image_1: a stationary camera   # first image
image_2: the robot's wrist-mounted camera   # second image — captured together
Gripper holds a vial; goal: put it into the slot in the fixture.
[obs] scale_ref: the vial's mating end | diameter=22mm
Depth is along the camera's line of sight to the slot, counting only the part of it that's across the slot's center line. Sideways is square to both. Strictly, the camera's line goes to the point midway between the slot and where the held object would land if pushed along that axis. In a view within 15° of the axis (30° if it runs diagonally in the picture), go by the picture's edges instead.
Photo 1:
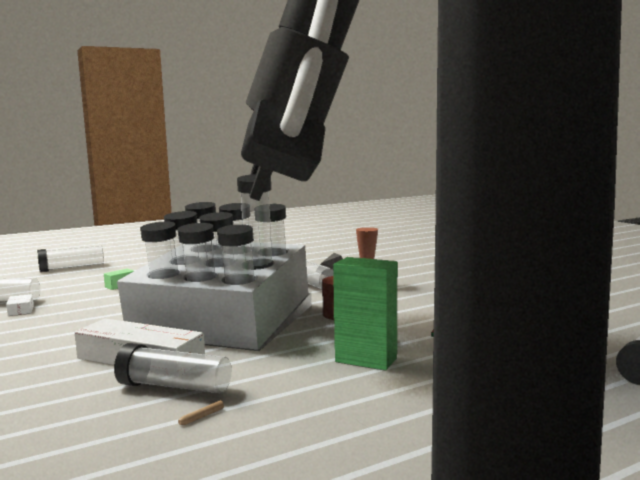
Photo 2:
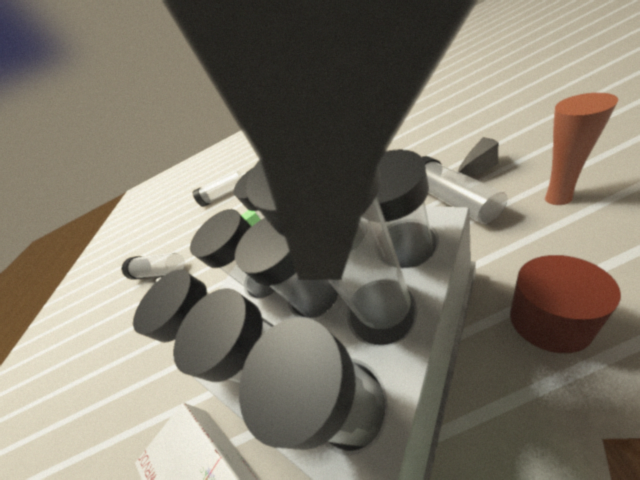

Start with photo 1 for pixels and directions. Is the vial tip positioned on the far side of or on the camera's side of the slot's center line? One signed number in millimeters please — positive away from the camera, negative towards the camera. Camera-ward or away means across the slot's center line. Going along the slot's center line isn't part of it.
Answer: +3.4
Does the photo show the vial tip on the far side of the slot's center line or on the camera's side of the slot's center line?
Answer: Far side
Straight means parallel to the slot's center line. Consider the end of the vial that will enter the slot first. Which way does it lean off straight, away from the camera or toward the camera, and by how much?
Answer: Away from the camera, 2°
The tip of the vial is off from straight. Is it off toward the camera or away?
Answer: away
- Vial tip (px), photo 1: (258, 261)
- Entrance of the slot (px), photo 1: (257, 264)
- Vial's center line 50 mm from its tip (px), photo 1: (255, 202)
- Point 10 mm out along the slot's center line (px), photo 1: (256, 252)
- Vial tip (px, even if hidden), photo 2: (381, 301)
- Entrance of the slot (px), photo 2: (379, 310)
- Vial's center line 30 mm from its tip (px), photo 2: (359, 262)
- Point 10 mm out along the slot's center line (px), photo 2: (372, 299)
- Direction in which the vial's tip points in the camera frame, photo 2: [0.39, 0.58, 0.72]
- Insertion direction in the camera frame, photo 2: [0.42, 0.60, 0.69]
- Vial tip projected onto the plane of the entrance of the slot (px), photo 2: (381, 302)
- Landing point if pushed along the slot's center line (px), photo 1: (258, 262)
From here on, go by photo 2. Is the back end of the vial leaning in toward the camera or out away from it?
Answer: toward
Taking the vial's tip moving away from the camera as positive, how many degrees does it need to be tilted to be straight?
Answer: -2°
